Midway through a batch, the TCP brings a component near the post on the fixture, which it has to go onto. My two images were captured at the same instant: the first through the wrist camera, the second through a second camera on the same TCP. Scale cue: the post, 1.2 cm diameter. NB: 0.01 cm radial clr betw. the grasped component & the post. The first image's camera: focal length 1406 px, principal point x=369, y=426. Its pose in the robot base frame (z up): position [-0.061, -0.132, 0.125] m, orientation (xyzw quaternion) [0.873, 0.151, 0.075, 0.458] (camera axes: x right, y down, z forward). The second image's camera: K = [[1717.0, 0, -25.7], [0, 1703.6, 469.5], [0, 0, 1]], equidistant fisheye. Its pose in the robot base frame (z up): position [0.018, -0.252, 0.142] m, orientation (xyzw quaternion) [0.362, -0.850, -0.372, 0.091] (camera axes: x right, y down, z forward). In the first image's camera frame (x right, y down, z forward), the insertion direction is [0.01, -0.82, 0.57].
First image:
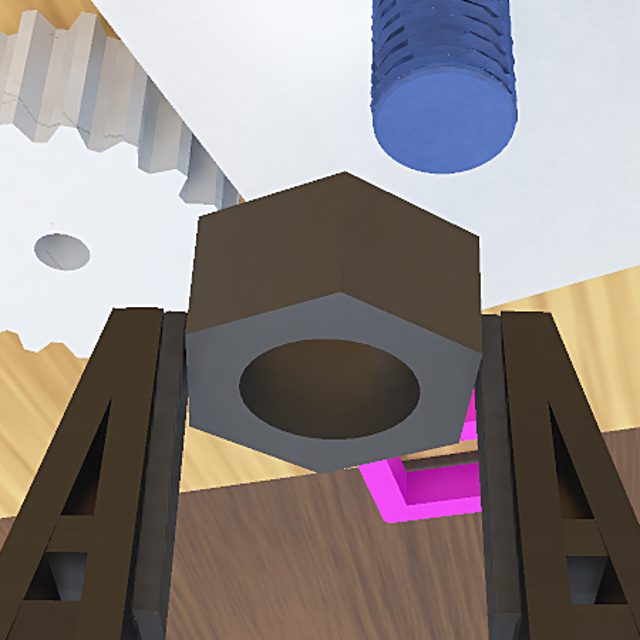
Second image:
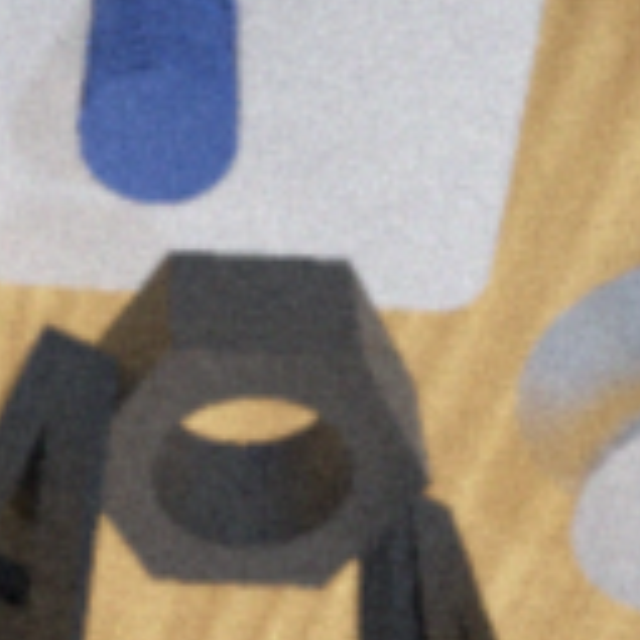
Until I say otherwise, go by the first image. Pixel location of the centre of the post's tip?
x=444, y=125

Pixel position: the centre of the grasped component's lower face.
x=334, y=273

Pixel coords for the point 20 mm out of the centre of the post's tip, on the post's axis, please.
x=451, y=319

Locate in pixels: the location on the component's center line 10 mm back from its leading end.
x=329, y=389

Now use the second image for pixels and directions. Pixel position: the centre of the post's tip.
x=157, y=143

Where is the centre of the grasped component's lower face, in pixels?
x=246, y=371

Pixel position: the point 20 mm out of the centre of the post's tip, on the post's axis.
x=147, y=320

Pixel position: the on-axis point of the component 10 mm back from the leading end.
x=252, y=475

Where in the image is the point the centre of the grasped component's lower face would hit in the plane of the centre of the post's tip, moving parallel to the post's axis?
x=245, y=212

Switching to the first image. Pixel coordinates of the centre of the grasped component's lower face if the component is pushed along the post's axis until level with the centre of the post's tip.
x=339, y=103

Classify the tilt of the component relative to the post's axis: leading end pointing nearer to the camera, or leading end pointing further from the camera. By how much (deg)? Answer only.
Nearer, 2°

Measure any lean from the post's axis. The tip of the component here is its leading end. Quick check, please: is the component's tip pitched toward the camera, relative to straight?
Yes

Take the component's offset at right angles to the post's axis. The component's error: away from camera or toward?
Toward the camera.

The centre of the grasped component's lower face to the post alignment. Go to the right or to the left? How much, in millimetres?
Right, 8.3 mm

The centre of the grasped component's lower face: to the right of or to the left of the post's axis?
Left

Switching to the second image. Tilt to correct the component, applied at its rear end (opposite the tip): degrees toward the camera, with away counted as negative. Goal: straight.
-2°

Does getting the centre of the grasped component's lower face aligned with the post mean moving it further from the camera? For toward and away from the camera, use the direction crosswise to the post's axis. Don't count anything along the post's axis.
No
